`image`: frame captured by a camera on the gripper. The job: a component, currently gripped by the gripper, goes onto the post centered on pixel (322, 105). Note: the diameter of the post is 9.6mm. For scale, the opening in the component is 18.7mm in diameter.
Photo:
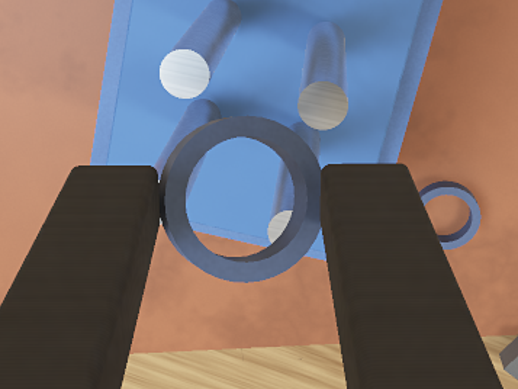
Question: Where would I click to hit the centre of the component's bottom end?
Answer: (236, 197)

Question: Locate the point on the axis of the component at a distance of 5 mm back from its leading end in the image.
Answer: (245, 199)

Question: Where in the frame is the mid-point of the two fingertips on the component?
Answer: (239, 193)

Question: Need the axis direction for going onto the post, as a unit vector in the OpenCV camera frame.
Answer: [0.08, -0.36, 0.93]

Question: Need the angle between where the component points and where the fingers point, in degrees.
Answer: 25°

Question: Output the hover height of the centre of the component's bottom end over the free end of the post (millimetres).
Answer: 35.9 mm

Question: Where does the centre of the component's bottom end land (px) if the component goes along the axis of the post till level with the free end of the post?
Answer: (255, 129)

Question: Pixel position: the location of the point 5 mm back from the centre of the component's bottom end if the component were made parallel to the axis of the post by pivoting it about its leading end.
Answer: (233, 209)

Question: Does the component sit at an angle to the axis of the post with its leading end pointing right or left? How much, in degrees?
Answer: Left, 17°

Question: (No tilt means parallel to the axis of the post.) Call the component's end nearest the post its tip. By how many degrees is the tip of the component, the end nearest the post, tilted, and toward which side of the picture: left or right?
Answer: 17° to the left

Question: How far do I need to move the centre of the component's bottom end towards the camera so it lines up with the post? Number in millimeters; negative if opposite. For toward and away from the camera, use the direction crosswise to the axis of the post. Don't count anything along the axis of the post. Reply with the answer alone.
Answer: +6.9

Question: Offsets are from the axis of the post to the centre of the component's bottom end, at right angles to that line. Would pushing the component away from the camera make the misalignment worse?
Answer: Yes

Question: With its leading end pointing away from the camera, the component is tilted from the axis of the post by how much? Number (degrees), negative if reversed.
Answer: +21
